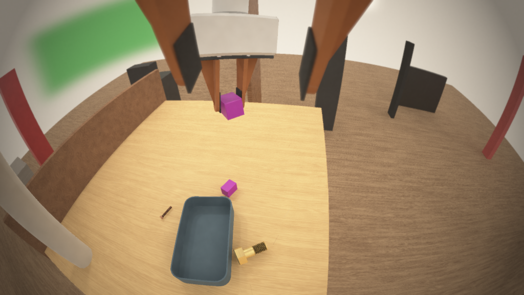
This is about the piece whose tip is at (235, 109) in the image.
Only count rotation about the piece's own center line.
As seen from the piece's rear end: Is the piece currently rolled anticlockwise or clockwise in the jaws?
Clockwise
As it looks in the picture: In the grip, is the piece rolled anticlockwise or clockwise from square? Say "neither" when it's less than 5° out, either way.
Anticlockwise
